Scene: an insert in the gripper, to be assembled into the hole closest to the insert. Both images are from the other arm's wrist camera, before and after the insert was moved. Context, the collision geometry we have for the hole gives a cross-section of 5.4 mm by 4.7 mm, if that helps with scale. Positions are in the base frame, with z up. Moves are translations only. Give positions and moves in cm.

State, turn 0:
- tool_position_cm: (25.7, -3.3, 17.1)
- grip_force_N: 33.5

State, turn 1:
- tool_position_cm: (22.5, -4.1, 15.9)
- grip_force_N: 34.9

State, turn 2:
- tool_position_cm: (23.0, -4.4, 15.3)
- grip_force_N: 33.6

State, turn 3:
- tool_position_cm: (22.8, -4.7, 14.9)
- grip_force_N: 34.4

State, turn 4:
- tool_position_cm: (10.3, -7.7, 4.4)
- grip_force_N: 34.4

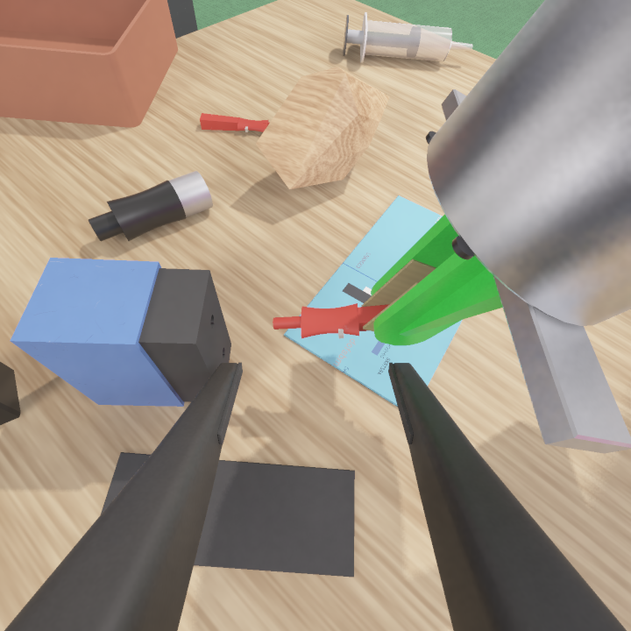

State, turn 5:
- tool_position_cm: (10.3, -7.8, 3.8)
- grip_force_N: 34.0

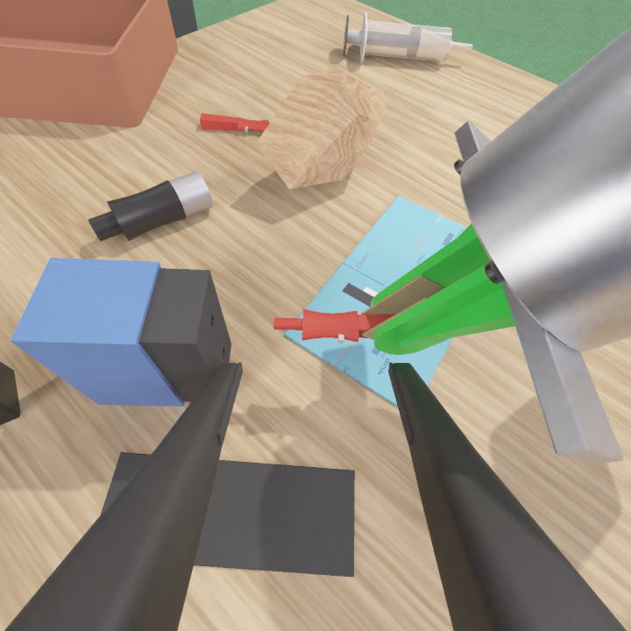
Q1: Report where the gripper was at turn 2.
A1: (23.0, -4.4, 15.3)
